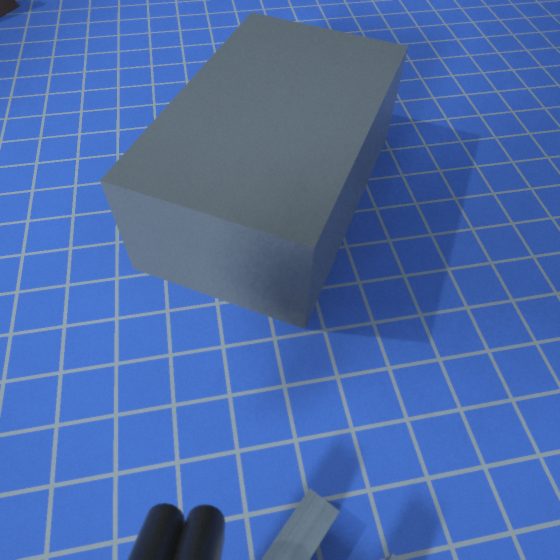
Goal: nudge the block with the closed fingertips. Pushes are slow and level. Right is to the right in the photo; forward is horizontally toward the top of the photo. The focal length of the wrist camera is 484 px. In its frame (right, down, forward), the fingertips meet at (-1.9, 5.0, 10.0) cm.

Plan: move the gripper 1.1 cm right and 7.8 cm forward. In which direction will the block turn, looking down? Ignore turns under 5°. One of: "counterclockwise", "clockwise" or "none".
none
